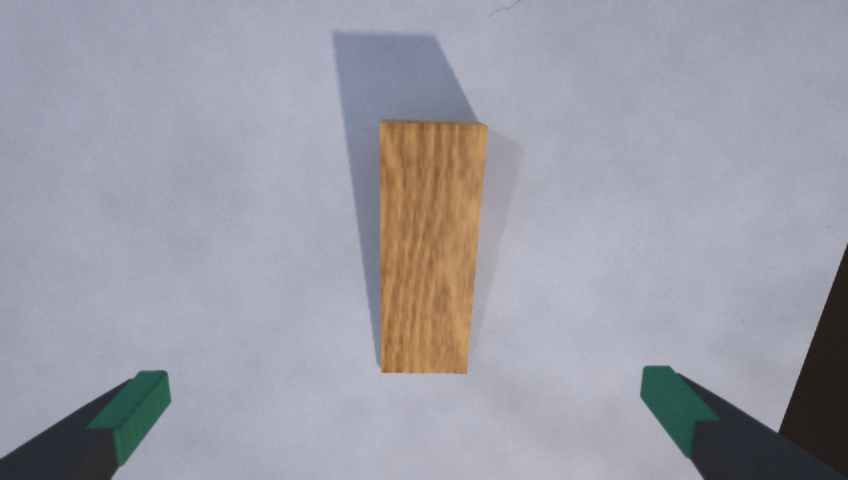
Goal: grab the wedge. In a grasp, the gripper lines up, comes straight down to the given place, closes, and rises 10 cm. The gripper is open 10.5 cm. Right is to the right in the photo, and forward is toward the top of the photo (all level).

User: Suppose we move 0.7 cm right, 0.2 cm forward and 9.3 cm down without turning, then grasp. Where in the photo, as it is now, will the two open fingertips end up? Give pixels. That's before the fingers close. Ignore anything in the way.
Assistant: (288, 255) and (563, 254)

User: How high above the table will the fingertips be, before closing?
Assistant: 2.0 cm

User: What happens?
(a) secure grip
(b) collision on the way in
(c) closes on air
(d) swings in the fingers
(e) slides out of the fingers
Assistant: c

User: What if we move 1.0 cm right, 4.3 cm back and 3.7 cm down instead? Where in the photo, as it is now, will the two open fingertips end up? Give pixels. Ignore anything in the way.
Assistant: (267, 450) and (609, 446)

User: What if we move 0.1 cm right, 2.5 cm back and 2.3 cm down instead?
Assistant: (219, 425) and (603, 420)

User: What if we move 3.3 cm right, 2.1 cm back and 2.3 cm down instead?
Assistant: (337, 410) and (720, 406)

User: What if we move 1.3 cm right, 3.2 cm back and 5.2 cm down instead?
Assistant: (286, 394) and (606, 390)

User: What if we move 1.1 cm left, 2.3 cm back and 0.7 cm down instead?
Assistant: (148, 455) and (577, 449)

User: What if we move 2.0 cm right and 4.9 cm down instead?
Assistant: (301, 304) and (642, 302)
